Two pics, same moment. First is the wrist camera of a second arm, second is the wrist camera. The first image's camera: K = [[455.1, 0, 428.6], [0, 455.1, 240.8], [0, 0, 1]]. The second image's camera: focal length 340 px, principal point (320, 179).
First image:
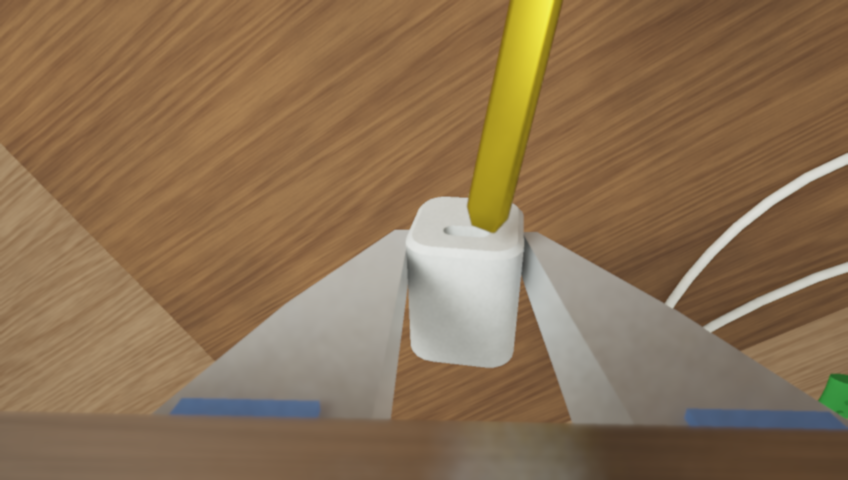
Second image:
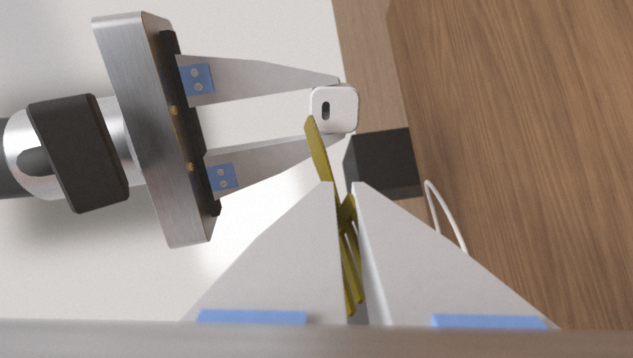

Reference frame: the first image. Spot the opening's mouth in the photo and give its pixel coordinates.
(466, 231)

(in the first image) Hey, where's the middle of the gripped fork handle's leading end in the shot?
(483, 228)

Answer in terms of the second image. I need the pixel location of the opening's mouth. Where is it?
(325, 111)

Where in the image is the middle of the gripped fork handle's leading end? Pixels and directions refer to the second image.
(307, 120)

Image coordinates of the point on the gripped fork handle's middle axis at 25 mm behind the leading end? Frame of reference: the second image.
(312, 135)

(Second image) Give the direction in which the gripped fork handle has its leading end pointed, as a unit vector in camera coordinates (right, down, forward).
[-0.14, -0.49, 0.86]

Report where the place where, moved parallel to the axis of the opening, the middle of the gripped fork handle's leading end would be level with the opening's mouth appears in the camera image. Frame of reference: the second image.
(308, 118)

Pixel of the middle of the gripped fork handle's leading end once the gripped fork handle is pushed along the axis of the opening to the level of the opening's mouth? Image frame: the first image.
(482, 255)

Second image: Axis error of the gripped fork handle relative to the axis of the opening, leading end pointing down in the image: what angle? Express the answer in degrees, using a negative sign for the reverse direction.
-9

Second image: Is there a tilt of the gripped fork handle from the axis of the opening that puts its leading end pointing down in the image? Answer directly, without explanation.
No

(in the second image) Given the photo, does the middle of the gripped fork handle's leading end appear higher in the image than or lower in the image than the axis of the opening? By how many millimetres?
4.6 mm lower

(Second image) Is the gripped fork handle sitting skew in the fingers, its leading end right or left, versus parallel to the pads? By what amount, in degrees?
9° left

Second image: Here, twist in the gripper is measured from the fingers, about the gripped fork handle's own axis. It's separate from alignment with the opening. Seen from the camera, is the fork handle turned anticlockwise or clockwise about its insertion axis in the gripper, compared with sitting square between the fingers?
Clockwise

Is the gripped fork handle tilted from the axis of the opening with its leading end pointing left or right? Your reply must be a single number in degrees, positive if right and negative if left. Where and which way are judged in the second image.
-9

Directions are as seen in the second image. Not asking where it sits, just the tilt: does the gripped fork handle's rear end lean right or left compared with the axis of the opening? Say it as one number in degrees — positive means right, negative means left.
9

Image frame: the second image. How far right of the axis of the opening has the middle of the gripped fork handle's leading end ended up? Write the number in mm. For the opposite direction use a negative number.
-11.2

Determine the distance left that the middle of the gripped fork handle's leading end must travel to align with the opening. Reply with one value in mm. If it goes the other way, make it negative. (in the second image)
-11.2

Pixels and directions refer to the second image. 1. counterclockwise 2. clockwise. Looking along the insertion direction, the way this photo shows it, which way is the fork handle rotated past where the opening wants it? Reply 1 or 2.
2

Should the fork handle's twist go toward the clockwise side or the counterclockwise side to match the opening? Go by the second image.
counterclockwise

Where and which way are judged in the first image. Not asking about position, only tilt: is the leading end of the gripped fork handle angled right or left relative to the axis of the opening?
Left

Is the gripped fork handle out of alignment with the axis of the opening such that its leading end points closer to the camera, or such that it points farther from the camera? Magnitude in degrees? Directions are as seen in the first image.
8° closer

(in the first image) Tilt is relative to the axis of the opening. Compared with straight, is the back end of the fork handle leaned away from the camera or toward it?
Away from the camera
